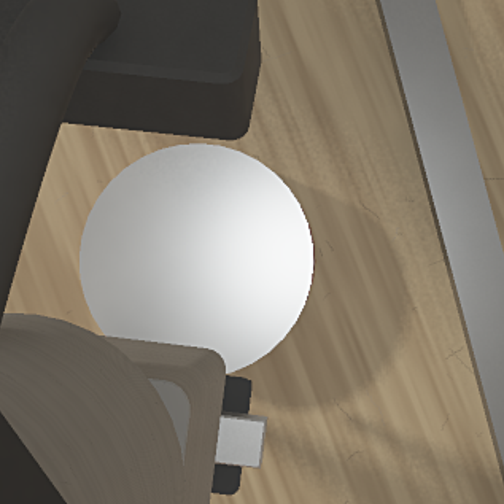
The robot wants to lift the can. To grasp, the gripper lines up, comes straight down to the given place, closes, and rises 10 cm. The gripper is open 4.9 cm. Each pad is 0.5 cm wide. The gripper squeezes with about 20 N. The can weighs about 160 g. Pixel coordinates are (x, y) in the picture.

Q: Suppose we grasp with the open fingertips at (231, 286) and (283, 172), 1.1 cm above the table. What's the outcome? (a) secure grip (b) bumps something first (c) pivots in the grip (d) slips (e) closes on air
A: b
